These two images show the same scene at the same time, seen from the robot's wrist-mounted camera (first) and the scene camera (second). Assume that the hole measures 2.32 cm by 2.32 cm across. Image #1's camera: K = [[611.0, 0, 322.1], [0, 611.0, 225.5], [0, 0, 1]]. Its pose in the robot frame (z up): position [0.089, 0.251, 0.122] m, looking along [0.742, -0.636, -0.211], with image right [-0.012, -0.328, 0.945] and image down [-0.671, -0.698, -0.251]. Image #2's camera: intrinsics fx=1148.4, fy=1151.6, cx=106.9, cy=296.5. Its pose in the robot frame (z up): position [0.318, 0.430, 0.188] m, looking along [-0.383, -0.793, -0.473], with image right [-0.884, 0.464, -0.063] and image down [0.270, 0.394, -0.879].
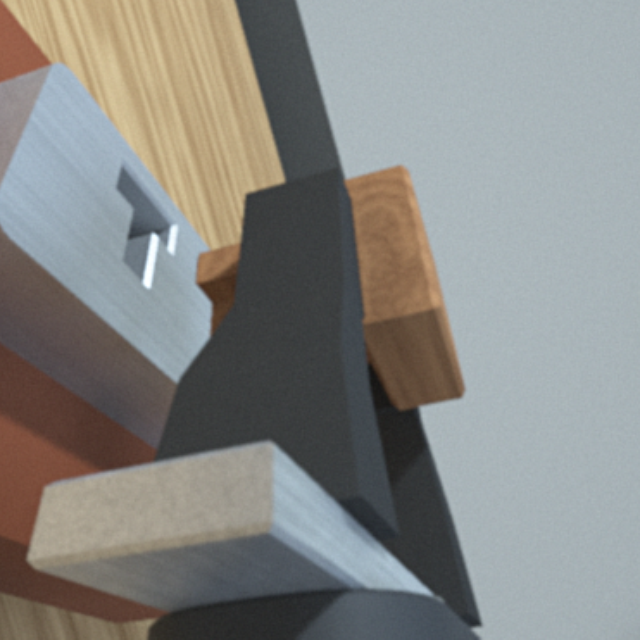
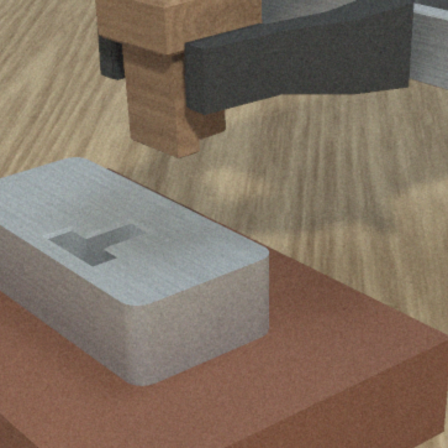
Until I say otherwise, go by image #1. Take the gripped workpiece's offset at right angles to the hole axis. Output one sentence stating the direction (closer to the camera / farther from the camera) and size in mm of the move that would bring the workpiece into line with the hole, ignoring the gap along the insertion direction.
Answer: Move it 18.5 mm farther from the camera.

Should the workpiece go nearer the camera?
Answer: No

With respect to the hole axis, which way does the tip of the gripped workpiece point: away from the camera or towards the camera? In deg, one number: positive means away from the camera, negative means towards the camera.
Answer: -2
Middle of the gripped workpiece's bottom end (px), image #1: (217, 332)
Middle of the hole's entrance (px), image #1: (144, 231)
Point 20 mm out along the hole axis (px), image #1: (223, 209)
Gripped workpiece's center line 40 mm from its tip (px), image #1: (419, 285)
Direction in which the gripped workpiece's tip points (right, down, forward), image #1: [-0.95, 0.25, 0.18]
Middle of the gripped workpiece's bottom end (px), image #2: (186, 139)
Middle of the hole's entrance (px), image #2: (105, 237)
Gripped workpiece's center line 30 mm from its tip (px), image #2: (179, 33)
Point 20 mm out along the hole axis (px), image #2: (100, 169)
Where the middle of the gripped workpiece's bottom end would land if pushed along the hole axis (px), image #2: (188, 203)
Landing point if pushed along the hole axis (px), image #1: (129, 353)
